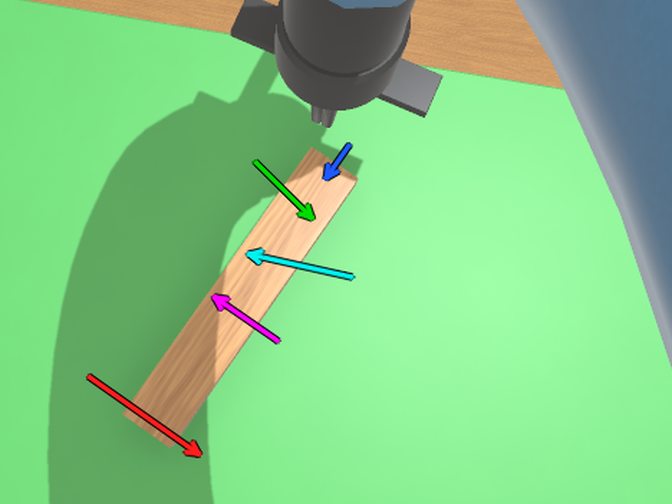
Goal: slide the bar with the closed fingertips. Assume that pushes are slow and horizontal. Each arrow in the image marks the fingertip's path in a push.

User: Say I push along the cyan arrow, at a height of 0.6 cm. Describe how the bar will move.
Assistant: It slides, and turns counterclockwise by about 20° (seen from above).
